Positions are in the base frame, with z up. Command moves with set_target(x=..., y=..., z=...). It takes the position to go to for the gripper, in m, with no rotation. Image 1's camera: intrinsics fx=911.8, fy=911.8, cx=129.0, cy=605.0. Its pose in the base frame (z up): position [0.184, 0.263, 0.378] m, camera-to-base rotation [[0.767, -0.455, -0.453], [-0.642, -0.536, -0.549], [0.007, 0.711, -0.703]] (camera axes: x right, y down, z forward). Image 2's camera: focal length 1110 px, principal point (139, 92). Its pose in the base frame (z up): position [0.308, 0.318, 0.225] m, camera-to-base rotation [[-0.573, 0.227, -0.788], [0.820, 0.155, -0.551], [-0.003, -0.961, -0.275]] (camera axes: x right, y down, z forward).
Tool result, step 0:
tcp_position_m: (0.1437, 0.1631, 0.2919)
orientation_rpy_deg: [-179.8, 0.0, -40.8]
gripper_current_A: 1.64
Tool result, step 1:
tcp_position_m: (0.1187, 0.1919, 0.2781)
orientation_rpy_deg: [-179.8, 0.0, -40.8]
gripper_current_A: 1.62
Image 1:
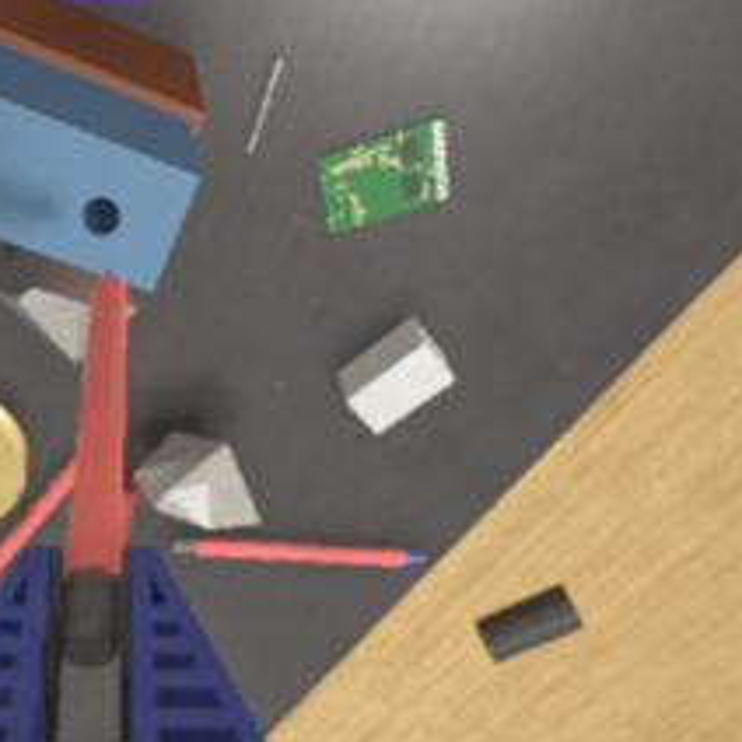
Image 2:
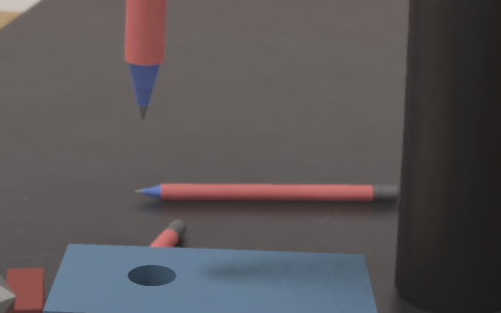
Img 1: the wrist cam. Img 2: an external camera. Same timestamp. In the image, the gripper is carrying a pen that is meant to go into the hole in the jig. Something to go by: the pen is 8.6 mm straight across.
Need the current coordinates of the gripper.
(0.1187, 0.1919, 0.2781)

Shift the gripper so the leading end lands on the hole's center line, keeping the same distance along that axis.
set_target(x=0.1149, y=0.1919, z=0.2781)

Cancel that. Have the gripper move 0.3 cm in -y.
set_target(x=0.1187, y=0.1889, z=0.2781)
